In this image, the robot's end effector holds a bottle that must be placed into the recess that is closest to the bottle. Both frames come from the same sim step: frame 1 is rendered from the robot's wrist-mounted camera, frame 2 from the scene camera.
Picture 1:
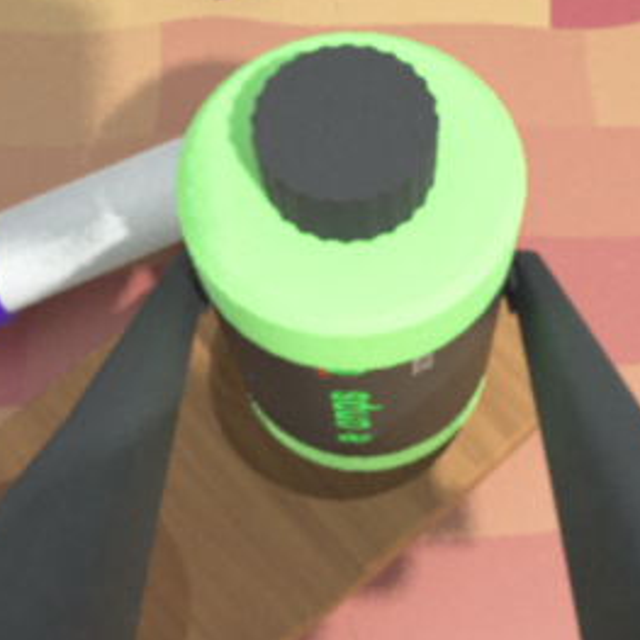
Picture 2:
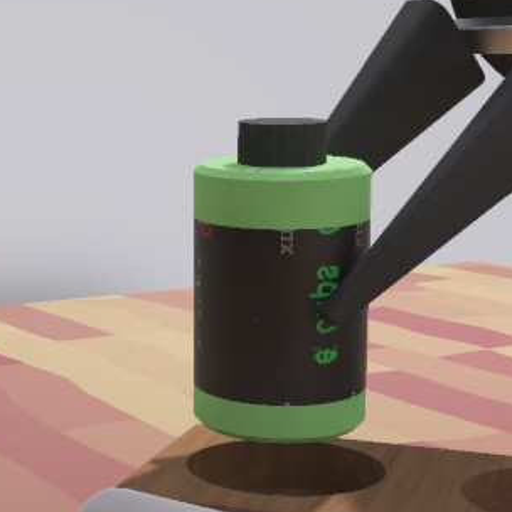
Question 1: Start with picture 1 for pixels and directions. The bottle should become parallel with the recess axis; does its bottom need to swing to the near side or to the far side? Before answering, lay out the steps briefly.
If it were straight, the bottle would be seen about 19° from end-on
It's seen about 20° from end-on
Its top leans 20 - 19 = 1° to the far side, so its bottom points to the near side
Answer: Far side
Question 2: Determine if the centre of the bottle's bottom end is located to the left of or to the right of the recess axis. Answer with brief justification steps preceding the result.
Bottom at [364, 354], recess at [340, 369]
Gap along the axis ≈ 13.0 mm
Pushed straight in, it lands at [363, 373]
Its miss has a component of 23.4 px right
Scale that way ≈ 4.6 px/mm
Offset = 23.4 / 4.6 = 5.1 mm
Answer: Right
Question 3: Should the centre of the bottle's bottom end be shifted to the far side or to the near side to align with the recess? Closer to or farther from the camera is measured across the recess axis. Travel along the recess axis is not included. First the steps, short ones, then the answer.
Picture 1: bottom at [364, 354], recess at [340, 369]
Picture 2: bottom at [278, 418], recess at [285, 465]
Let g be the gap along the axis, d the offset away from picture 1's camera, and s the offset to the right in picture 1
s ≈ 5.1 mm
In picture 1 it looks 3.0 mm out along the axis: 0.31 g + 0.95 d - 0.03 s = 3.0
In picture 2 it looks 13.8 mm out along the axis: 0.96 g - 0.17 d + 0.23 s = 13.8
Solving: g = 13.0 mm, d = -0.9 mm
Answer: Far side
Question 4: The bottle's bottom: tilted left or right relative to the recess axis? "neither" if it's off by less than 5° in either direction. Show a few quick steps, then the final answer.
Bottom at [364, 354]
50 mm back along its center line: [355, 247]
If it were straight, that would be at [365, 254]
The difference has a component of 10.5 px left
At about 6.14 px/mm, that's 10.5 / 6.14 = 1.7 mm
Its top leans asin(1.7 / 50) = 2° that way, so its bottom points right
Answer: neither
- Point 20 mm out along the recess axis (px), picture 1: [338, 338]
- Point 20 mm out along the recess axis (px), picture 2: [286, 399]
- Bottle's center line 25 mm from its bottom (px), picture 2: [279, 337]
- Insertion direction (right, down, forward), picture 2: [0.01, 0.99, 0.15]
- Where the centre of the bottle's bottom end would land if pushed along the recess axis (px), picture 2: [277, 460]
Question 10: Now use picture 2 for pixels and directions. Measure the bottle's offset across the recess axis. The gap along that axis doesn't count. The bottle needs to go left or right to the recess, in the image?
Right
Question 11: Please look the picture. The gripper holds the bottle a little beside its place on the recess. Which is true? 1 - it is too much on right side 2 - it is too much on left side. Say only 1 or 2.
2
